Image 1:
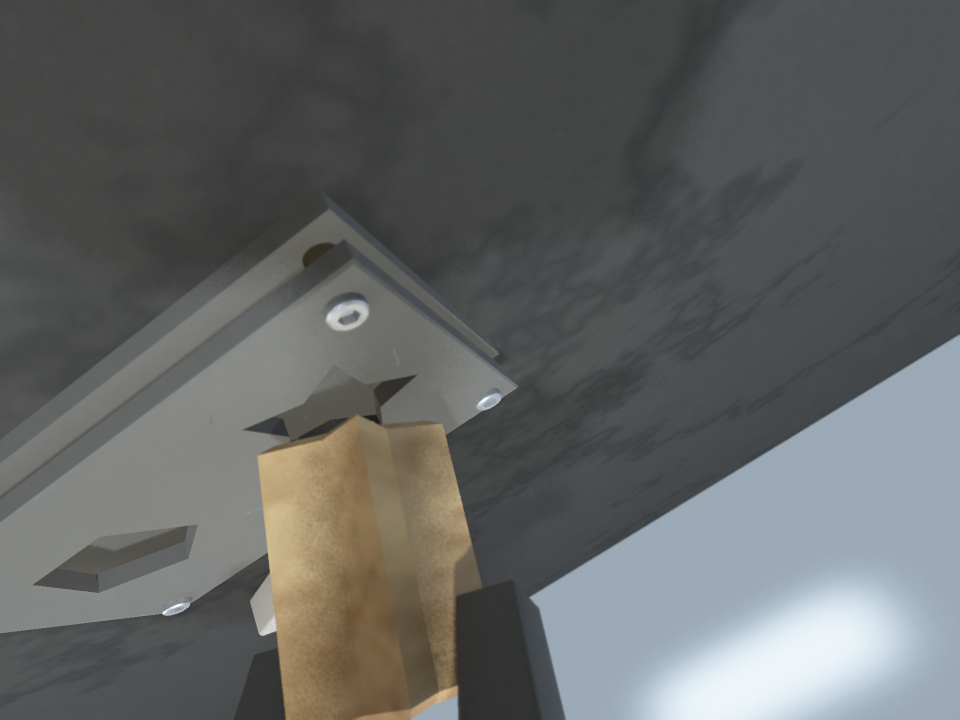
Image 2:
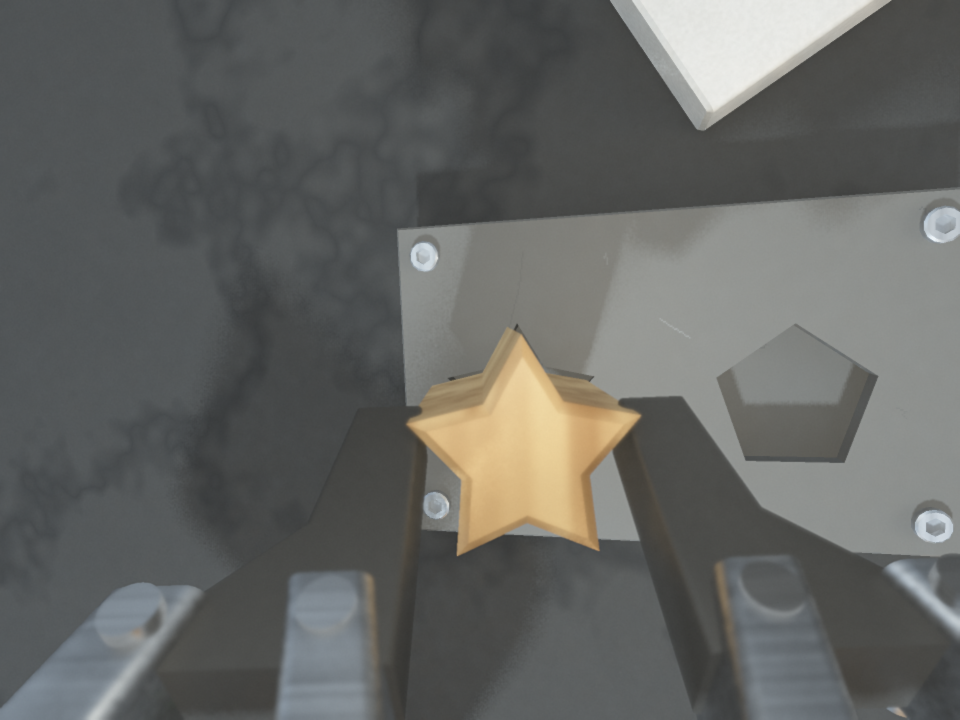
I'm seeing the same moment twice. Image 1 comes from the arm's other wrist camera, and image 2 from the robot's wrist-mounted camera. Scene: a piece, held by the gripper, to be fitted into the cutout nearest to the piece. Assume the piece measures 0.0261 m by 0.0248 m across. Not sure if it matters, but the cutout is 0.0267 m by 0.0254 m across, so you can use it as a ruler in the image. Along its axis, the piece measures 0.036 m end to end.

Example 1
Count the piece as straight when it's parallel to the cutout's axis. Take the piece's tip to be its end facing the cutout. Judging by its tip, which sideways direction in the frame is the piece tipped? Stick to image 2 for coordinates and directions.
Left
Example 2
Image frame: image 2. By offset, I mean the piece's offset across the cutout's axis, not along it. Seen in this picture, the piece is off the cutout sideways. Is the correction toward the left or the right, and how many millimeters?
Toward the right, 0.9 mm
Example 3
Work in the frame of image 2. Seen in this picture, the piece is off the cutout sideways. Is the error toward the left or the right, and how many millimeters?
Toward the left, 0.9 mm
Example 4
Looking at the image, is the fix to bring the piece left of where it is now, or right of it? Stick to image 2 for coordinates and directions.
The fix is to bring it right.
